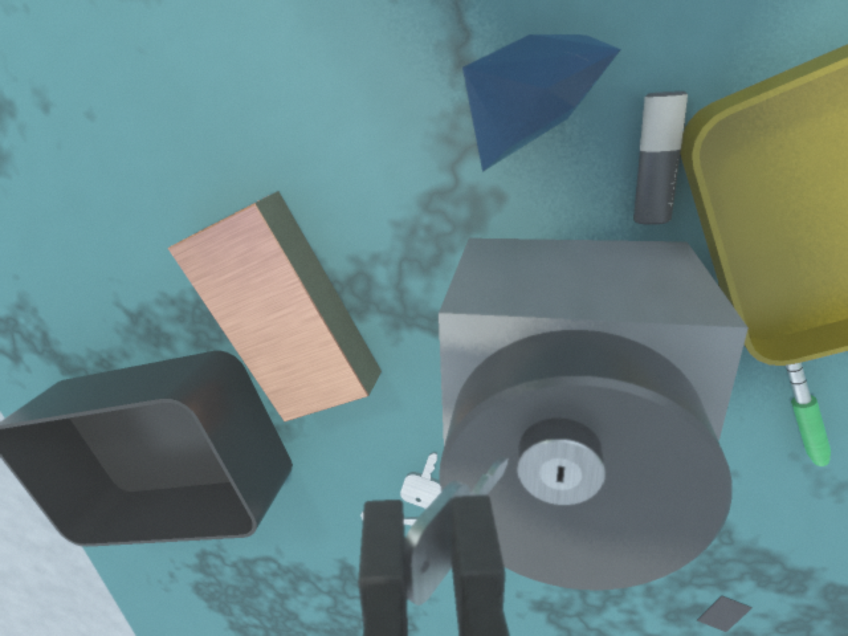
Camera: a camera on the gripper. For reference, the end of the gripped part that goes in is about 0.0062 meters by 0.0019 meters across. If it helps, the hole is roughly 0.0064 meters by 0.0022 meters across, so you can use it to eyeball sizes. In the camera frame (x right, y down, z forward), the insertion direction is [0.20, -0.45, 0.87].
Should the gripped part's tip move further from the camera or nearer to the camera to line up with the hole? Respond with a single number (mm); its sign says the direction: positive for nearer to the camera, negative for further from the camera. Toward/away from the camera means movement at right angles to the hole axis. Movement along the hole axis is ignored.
-7.5

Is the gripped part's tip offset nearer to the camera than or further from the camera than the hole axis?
nearer

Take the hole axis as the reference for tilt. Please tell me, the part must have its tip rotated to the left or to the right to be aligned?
To the left.

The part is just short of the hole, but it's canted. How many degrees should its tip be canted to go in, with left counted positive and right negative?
+24°

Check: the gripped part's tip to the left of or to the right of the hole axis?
left

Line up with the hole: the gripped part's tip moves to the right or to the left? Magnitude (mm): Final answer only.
16.0 mm right

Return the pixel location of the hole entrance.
[560, 474]

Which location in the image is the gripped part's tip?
[504, 459]

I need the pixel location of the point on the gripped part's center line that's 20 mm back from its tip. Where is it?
[468, 504]

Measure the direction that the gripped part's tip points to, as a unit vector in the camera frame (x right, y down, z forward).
[0.58, -0.39, 0.71]

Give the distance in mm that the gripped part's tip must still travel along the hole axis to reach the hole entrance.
4.3 mm

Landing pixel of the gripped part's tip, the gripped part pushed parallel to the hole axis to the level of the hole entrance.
[505, 449]

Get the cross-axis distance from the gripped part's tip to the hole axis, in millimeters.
17.7
